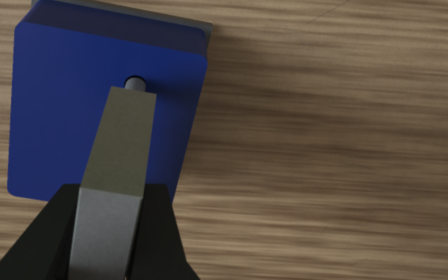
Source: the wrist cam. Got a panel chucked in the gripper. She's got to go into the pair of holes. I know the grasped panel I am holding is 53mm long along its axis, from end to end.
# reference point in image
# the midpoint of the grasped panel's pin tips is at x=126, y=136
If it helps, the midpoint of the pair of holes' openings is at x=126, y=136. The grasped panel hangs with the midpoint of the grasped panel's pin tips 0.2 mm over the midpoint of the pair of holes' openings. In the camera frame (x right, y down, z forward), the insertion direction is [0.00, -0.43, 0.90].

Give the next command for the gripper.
It's lined up and straight, so slide it straight in.
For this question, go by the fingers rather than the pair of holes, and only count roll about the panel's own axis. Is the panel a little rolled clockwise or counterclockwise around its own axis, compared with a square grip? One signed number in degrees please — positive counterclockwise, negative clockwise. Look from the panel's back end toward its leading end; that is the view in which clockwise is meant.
-12
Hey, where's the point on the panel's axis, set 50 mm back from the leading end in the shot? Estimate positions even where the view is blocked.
x=97, y=273
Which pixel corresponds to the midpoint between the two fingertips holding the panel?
x=115, y=188
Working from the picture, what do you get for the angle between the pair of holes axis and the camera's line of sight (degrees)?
37°
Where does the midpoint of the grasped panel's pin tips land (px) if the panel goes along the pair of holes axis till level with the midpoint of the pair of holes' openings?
x=126, y=136
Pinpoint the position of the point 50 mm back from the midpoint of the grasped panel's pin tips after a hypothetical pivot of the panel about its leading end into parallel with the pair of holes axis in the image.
x=97, y=274
